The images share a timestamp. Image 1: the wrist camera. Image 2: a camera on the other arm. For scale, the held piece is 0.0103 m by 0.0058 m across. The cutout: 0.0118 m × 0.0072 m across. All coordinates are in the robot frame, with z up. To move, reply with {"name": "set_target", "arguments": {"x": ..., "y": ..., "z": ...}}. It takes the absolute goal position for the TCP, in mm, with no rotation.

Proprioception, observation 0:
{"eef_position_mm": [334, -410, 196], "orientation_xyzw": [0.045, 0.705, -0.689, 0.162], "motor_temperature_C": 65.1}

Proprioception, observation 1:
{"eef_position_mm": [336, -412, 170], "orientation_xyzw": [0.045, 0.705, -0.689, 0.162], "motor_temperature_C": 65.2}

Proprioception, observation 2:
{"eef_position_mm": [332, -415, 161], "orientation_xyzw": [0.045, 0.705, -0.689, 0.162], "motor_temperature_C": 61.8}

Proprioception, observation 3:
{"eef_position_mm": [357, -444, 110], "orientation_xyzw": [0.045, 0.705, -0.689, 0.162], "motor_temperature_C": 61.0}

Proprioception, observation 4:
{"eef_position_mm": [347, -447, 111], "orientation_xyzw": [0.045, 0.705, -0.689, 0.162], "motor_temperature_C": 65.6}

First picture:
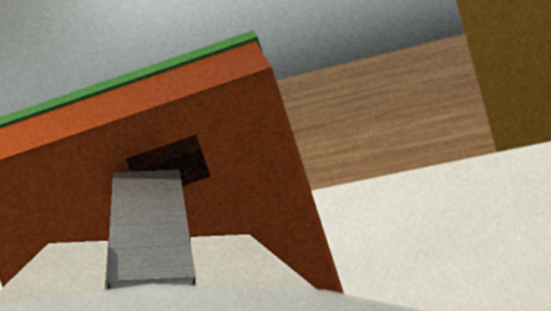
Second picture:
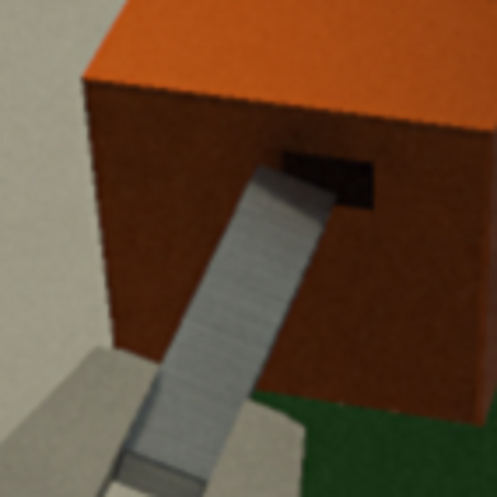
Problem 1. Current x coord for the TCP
347
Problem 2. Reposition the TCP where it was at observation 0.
{"name": "set_target", "arguments": {"x": 334, "y": -410, "z": 196}}
